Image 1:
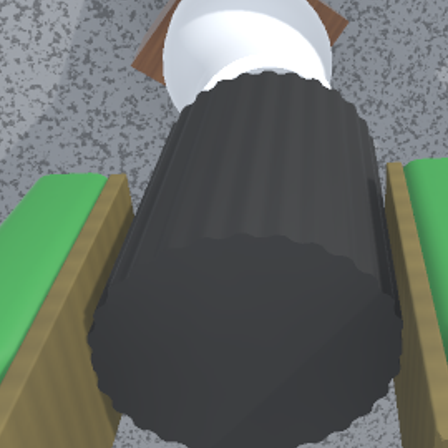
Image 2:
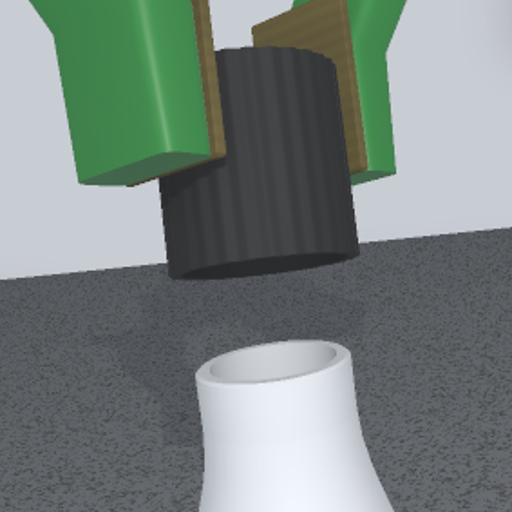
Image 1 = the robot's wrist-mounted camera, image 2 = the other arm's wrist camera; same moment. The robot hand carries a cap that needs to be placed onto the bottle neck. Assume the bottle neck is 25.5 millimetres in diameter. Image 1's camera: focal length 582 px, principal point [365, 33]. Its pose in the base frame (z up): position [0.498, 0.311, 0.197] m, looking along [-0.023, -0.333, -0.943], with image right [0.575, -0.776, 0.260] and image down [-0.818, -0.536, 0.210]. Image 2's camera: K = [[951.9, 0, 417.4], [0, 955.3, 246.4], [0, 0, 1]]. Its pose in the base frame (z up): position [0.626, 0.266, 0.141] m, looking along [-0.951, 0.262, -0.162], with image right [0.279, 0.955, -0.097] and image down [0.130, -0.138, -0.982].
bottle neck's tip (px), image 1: [268, 124]
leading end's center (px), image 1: [272, 162]
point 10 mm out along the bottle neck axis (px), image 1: [274, 147]
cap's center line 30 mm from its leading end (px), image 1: [252, 339]
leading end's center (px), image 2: [266, 266]
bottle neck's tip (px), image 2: [273, 360]
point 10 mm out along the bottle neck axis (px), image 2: [266, 301]
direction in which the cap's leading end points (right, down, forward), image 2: [0.13, 0.99, -0.10]
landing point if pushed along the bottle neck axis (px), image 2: [277, 359]
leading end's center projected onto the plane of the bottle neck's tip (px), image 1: [262, 125]
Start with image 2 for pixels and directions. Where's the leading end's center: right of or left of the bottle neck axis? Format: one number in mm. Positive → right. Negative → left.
+1
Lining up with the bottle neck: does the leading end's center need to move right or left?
left
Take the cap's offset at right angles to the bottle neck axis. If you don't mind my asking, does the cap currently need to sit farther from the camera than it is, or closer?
closer
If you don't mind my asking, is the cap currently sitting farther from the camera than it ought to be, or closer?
farther
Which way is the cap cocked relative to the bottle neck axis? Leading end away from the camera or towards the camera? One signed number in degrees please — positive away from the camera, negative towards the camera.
-15
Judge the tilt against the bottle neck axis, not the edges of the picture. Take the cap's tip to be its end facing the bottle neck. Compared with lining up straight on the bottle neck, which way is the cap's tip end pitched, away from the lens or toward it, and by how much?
Toward the lens, 15°
